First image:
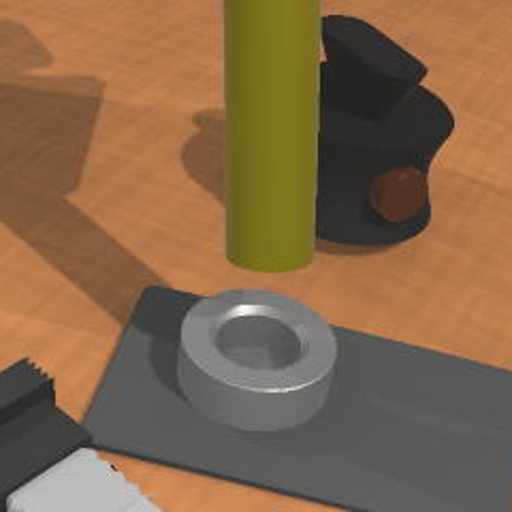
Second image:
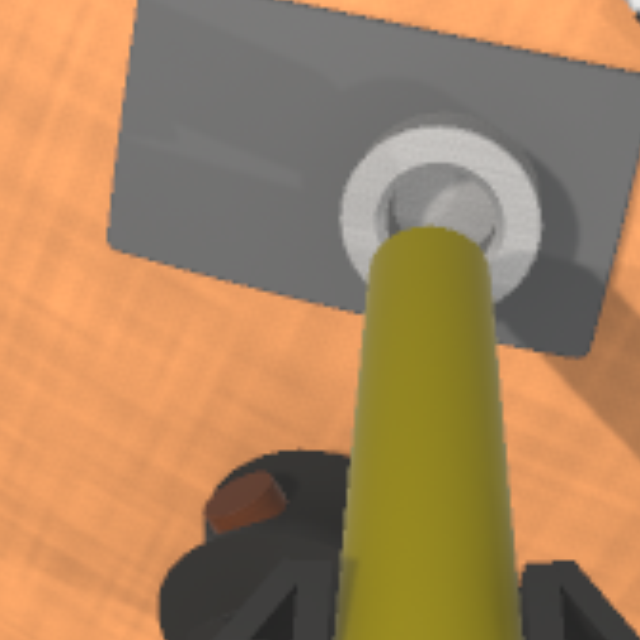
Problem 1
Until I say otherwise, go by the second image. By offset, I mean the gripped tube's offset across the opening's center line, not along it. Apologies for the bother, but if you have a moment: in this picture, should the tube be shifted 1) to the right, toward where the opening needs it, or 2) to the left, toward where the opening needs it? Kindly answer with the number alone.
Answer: 2
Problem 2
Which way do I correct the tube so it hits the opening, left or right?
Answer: left
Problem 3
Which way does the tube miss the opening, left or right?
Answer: right
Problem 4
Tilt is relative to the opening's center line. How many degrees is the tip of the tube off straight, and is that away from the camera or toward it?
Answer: 12°, toward the camera
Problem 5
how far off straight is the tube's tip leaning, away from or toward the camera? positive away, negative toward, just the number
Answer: -12°
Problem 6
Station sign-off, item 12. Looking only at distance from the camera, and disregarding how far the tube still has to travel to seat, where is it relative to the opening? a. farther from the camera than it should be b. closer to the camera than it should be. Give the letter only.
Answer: a
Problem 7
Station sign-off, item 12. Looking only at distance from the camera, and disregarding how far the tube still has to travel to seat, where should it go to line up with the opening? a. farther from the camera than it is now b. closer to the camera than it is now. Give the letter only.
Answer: b
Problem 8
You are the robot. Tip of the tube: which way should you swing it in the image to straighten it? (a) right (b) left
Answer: a
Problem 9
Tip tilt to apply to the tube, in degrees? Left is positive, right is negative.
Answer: -9°
